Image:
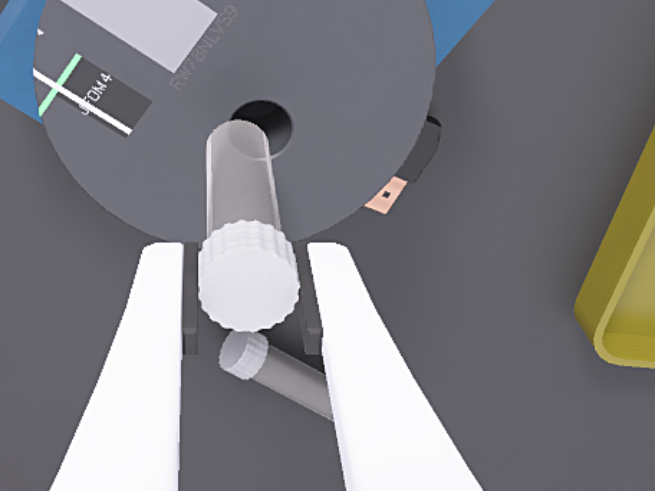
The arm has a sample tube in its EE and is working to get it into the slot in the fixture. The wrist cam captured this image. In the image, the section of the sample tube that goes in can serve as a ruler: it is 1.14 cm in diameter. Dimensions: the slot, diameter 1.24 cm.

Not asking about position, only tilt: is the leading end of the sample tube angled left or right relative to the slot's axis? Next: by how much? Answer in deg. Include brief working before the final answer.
Leading end at (237, 146)
30 mm back along its center line: (244, 233)
If it were straight, that would be at (244, 233)
The difference has a component of 0.0 px left
At about 6.52 px/mm, that's 0.0 / 6.52 = 0.0 mm
Its tail end leans asin(0.0 / 30) = 0° that way
So: 0°
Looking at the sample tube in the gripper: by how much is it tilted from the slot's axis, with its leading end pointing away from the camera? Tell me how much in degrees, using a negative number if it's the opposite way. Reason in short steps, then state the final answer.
If it were straight, the sample tube would be seen about 27° from end-on
It's seen about 27° from end-on
Its tail end leans 27 - 27 = 0°
So: 0
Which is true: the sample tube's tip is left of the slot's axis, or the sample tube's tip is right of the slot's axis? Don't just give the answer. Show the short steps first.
Leading end at (237, 146), slot at (260, 130)
Gap along the axis ≈ 10.8 mm
Pushed straight in, it lands at (235, 121)
Its miss has a component of 23.9 px left
Scale that way ≈ 5.2 px/mm
Offset = 23.9 / 5.2 = 4.6 mm
So: left
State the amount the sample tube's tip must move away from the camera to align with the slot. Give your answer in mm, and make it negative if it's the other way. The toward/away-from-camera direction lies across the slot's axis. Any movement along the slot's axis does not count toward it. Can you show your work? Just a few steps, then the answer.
Leading end at (237, 146), slot at (260, 130)
Gap along the axis ≈ 10.8 mm
Pushed straight in, it lands at (235, 121)
Its miss has a component of 12.4 px toward the camera
Scale that way ≈ 4.69 px/mm
Offset = 12.4 / 4.69 = 2.6 mm
So: 2.6
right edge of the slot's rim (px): (292, 127)
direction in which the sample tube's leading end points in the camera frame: [0.00, -0.46, 0.89]
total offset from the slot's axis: 5.3 mm
